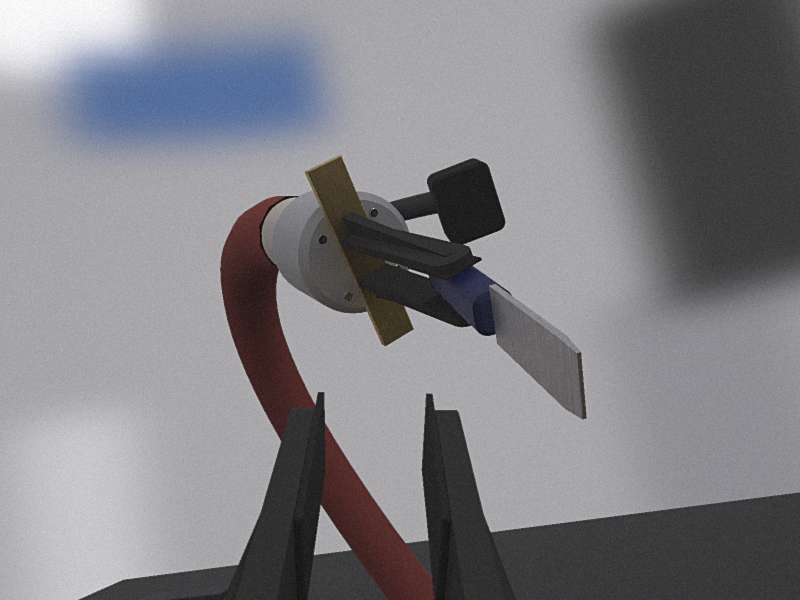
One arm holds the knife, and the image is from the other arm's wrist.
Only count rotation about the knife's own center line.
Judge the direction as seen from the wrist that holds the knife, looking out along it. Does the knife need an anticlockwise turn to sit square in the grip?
No
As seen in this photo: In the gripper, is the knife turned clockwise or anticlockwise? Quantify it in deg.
Clockwise, 11 degrees
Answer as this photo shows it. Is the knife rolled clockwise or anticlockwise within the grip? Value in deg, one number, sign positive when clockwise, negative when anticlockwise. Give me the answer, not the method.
11
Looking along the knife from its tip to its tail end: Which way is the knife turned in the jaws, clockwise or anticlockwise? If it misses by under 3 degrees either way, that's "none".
Clockwise
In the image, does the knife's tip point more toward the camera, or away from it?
Toward
